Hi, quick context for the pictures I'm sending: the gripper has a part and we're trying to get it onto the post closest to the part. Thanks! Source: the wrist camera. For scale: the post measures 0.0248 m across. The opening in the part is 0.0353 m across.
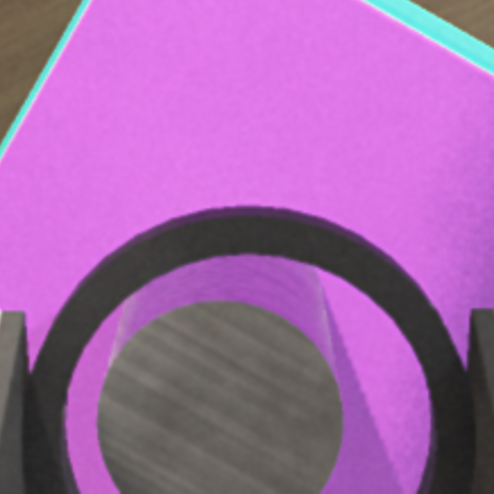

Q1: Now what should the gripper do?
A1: It's lined up and straight, so push it straight on.
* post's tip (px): [220, 422]
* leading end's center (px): [248, 423]
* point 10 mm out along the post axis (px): [218, 461]
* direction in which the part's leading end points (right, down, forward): [0.00, -0.04, 1.00]
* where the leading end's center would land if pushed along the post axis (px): [248, 404]
